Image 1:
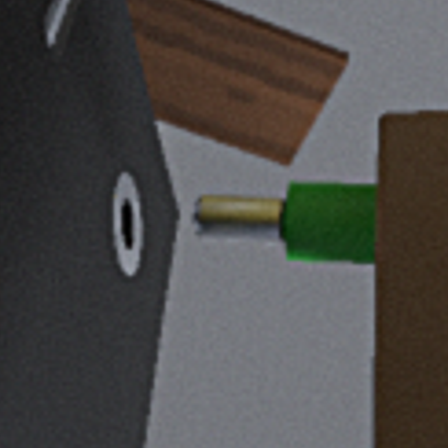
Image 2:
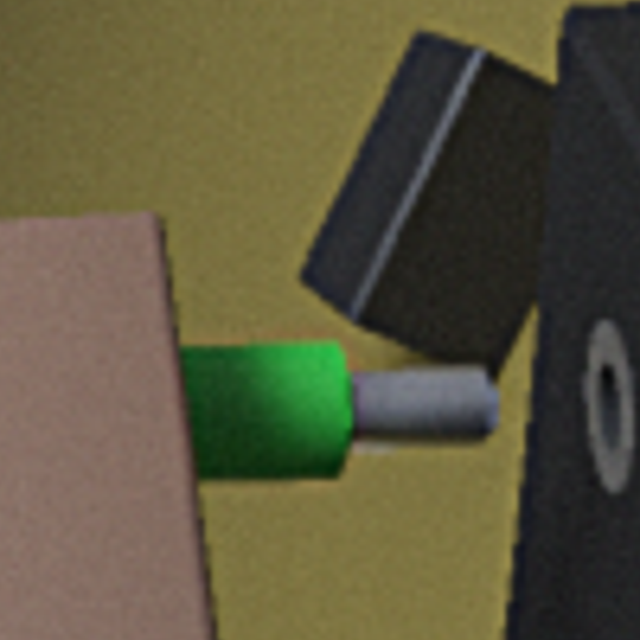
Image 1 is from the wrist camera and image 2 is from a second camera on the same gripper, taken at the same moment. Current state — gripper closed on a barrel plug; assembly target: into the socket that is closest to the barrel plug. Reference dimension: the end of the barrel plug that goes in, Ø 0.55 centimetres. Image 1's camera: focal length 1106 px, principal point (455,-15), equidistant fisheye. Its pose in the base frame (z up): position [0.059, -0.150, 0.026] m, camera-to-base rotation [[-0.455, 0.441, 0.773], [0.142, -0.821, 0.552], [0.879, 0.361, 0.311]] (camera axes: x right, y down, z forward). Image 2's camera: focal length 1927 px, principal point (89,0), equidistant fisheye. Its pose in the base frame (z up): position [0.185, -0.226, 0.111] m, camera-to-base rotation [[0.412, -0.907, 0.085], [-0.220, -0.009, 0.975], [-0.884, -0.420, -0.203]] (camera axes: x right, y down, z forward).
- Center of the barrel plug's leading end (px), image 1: (196,216)
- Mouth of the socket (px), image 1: (127,224)
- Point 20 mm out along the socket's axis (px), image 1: (294,217)
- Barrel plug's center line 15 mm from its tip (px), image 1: (323,222)
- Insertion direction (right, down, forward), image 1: [-1.00, 0.06, -0.04]
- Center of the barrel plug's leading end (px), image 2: (491,406)
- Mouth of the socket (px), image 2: (609,406)
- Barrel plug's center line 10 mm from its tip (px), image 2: (350,411)
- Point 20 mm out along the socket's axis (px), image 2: (325,427)
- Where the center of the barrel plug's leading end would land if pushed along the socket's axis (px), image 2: (606,397)
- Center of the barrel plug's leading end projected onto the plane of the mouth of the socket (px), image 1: (129,218)
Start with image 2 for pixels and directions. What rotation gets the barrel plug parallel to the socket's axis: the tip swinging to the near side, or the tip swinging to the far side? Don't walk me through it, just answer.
Near side
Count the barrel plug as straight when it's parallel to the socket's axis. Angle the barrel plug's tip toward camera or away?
toward
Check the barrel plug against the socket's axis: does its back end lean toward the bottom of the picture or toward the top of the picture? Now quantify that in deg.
2.0° up
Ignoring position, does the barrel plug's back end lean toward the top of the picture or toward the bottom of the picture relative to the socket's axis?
Up
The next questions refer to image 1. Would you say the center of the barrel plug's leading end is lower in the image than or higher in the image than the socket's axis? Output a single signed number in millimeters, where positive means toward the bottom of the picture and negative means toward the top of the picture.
-0.6
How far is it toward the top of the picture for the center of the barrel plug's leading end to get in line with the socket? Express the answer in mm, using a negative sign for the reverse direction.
-0.6
